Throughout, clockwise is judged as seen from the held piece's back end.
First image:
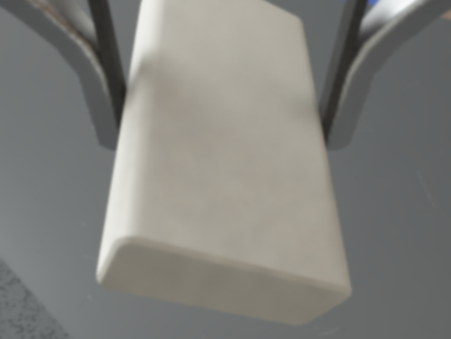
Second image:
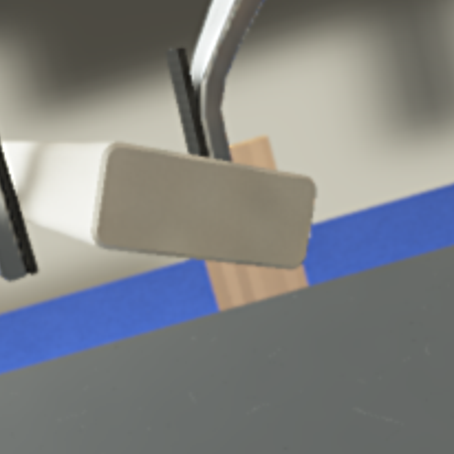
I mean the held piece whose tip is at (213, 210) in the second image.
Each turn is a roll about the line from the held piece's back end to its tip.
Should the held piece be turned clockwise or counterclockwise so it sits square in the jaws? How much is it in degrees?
25 degrees clockwise
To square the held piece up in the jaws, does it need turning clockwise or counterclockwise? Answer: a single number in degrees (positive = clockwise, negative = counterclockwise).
+25
